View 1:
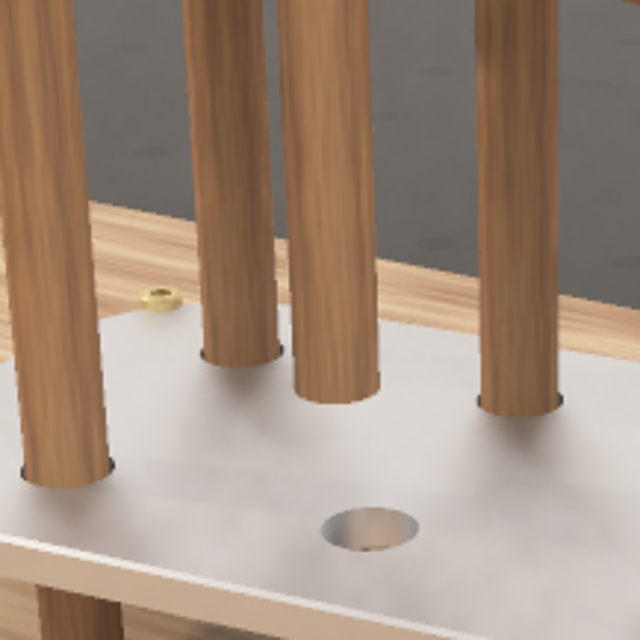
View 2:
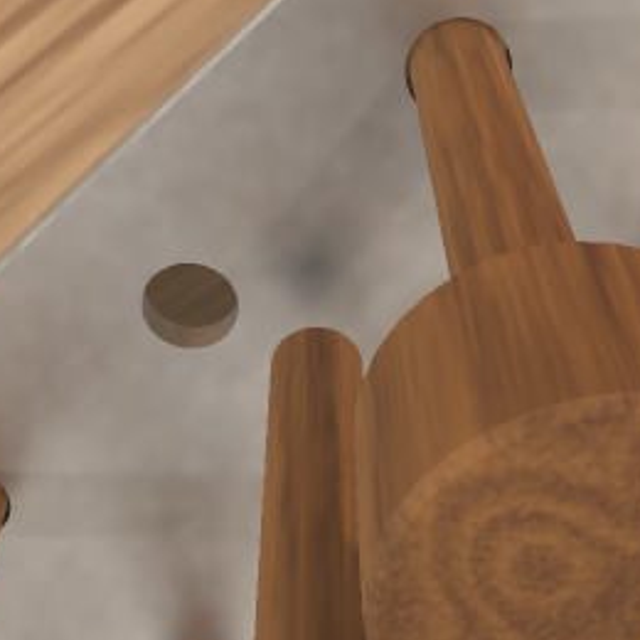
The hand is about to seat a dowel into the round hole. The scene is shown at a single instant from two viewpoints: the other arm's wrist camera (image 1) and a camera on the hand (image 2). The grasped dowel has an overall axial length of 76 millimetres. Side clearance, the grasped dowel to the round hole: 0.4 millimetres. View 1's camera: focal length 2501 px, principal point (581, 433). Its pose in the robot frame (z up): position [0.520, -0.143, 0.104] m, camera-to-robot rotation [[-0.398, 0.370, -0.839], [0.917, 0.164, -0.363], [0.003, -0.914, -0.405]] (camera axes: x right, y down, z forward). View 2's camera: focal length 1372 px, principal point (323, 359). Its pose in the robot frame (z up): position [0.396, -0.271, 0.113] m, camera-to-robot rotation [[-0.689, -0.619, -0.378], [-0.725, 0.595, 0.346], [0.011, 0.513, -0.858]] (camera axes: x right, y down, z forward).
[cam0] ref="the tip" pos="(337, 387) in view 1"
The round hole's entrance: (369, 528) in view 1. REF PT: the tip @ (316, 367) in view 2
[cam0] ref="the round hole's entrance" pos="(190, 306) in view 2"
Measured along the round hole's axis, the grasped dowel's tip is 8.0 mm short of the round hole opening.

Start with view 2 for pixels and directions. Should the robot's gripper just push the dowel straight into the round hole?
No. Shift the dowel 10.0 mm left. Then guide it straight in.
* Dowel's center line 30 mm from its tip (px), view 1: (323, 22)
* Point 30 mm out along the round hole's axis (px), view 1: (357, 161)
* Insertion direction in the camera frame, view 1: [0.00, 0.91, 0.40]
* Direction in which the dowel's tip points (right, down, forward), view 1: [-0.01, 0.91, 0.41]
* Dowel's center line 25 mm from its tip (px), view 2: (315, 585)
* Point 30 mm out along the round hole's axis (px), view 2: (154, 544)
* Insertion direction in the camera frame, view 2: [-0.01, -0.51, 0.86]
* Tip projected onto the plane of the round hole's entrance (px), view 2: (316, 315)
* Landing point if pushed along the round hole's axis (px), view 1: (340, 477)
